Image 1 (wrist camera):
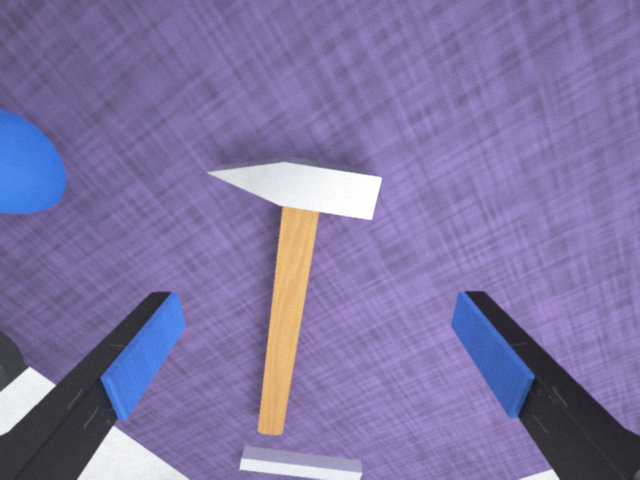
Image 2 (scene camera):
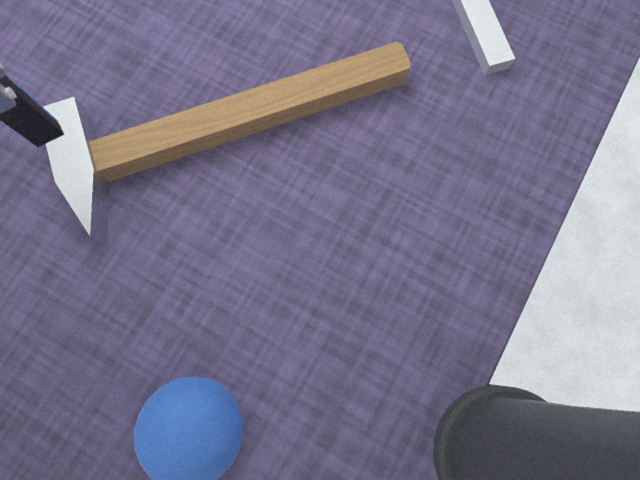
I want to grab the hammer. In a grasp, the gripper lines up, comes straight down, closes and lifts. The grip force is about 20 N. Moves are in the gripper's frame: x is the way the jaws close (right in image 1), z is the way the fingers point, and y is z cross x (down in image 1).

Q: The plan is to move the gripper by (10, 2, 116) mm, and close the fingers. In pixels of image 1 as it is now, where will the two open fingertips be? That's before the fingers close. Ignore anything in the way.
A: (266, 212) and (396, 211)

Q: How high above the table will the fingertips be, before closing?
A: 8 mm

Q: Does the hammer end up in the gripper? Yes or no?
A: Yes
